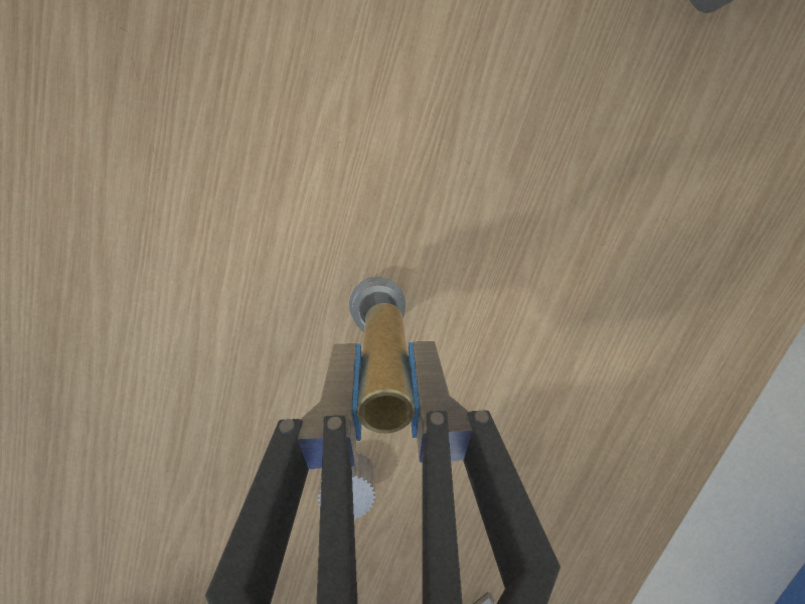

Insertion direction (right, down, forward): [-0.13, -0.26, 0.96]
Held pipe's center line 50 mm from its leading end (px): (385, 378)
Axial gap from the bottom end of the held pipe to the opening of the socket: 6.4 mm
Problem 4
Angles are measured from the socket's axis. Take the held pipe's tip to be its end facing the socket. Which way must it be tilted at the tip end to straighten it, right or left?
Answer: left
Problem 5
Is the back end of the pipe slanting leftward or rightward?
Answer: It slants leftward.
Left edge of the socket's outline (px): (360, 314)
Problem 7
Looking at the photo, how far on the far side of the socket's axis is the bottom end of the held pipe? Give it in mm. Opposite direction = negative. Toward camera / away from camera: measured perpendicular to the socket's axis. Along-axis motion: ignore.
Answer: 3.3
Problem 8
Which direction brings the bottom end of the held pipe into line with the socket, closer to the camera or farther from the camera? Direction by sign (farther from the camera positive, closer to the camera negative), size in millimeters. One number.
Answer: -3.3
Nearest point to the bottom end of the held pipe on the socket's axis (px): (379, 314)
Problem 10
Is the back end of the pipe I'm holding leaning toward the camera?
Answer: No.
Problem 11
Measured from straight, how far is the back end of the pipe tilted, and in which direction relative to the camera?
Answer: 9°, away from the camera
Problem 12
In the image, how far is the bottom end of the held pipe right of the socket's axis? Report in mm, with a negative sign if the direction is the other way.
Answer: 2.1
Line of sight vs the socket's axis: 17°
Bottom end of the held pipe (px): (384, 319)
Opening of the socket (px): (378, 311)
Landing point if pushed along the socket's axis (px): (383, 316)
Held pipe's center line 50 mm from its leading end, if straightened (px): (392, 359)
